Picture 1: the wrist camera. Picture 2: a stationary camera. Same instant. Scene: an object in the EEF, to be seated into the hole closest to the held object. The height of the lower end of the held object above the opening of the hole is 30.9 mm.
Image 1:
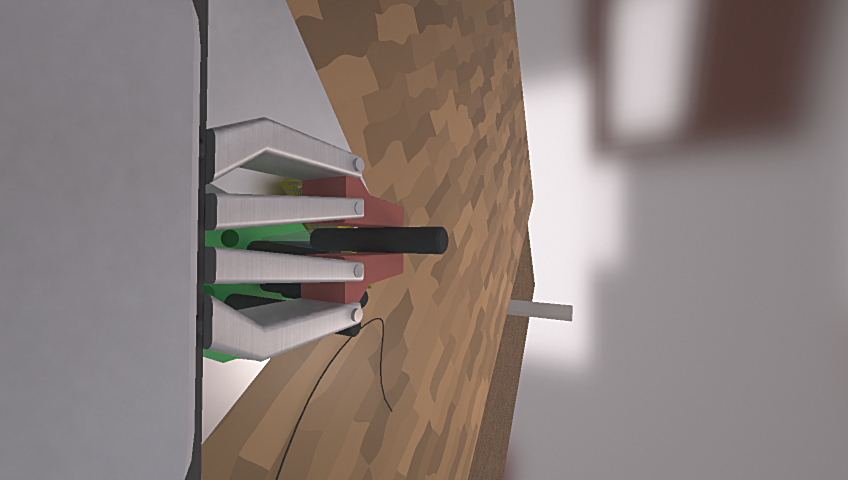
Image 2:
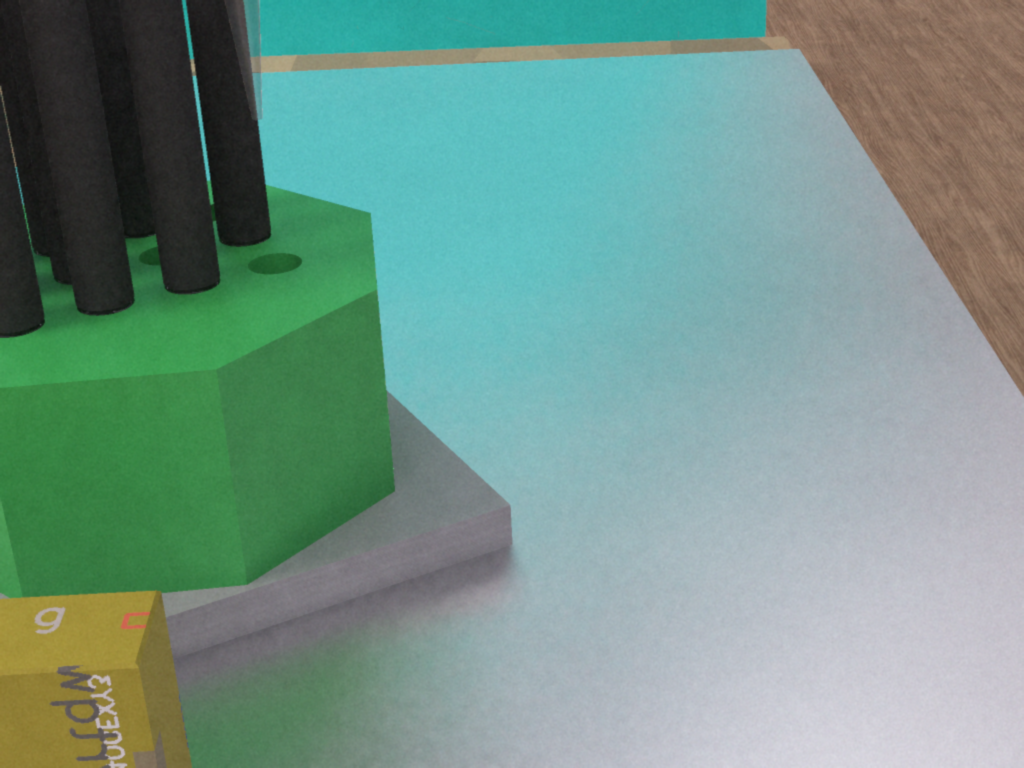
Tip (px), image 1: (262, 238)
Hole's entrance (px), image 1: (230, 238)
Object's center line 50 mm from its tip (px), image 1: (329, 239)
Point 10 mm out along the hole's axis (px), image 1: (240, 238)
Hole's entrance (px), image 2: (275, 263)
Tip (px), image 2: (257, 118)
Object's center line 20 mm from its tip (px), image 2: (244, 18)
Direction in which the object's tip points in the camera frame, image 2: [0.05, 0.88, 0.46]
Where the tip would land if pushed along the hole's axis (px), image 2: (274, 263)
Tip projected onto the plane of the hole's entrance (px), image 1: (229, 238)
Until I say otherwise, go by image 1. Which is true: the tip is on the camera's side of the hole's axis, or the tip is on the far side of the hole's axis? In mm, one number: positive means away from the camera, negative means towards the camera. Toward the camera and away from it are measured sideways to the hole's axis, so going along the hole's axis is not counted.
-0.1
